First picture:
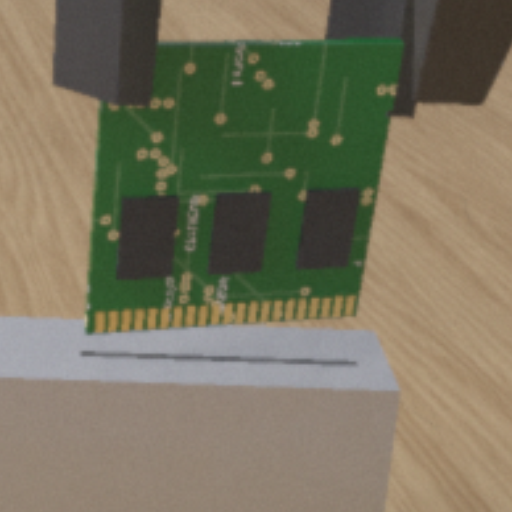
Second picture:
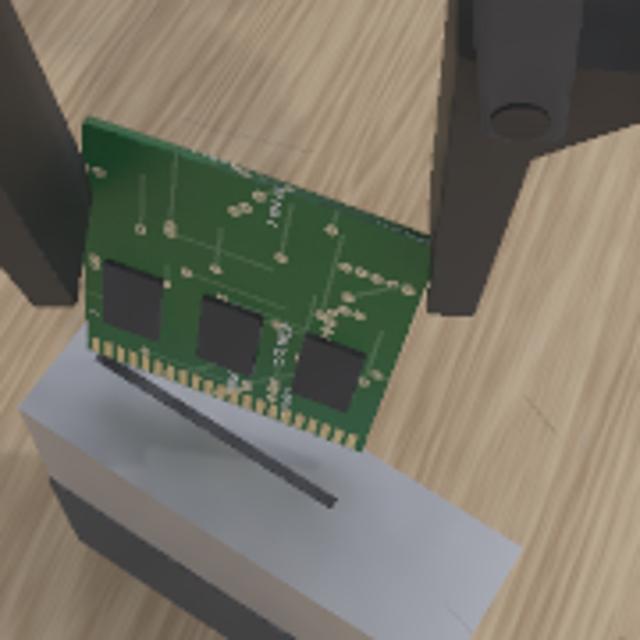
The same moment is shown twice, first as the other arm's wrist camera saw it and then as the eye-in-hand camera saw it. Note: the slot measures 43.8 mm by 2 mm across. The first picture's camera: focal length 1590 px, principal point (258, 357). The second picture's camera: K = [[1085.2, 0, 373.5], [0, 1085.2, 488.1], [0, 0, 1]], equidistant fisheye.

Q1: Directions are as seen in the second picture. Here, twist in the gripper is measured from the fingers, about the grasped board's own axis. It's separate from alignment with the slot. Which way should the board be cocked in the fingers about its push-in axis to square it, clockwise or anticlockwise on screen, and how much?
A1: anticlockwise, 16°
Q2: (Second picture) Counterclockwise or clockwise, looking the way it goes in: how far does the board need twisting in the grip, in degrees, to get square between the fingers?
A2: counterclockwise, 16 degrees
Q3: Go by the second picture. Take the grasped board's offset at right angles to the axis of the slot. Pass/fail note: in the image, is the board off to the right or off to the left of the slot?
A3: Off to the right
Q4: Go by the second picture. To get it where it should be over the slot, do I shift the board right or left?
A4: left
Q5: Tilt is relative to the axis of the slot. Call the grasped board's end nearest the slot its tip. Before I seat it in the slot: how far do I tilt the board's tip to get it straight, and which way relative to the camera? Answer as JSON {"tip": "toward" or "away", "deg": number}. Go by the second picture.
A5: {"tip": "away", "deg": 9}
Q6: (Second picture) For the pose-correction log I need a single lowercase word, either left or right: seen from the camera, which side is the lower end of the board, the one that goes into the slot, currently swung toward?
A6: left
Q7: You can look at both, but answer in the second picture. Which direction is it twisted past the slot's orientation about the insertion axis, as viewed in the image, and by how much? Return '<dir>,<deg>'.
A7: counterclockwise,12
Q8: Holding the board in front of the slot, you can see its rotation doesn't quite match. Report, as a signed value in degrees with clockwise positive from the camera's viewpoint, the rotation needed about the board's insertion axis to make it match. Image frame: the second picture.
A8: +12 degrees
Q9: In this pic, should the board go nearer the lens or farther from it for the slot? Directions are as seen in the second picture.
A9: Nearer
